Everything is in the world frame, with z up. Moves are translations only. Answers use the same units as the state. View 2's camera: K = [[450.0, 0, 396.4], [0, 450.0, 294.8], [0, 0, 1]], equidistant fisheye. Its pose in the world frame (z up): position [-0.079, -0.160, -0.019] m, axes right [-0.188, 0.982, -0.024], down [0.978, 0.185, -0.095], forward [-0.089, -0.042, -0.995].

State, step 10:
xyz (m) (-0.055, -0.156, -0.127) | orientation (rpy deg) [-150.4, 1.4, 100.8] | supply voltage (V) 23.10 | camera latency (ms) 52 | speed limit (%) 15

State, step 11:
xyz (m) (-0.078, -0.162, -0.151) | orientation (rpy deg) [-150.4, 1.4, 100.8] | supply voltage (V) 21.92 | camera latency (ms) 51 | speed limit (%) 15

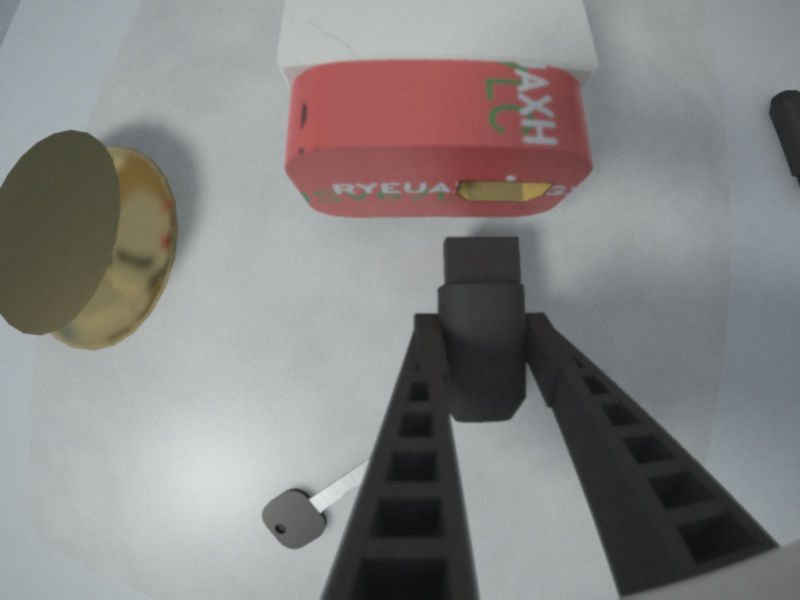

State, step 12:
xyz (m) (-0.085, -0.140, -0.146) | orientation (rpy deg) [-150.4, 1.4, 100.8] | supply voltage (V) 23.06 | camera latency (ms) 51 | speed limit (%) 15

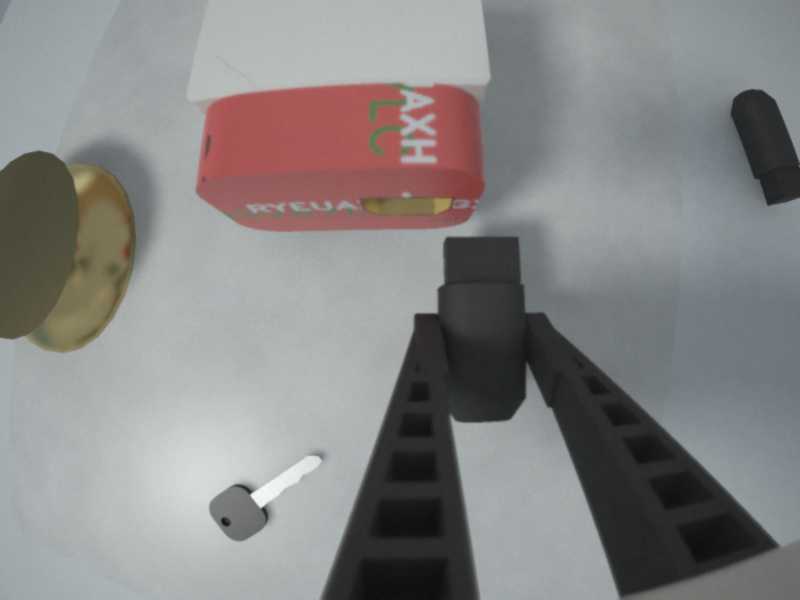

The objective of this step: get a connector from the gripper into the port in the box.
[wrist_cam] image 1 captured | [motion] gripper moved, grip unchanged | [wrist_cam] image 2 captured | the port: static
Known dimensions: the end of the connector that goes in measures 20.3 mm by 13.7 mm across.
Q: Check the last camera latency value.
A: 51 ms
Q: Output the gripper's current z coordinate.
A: -0.146 m
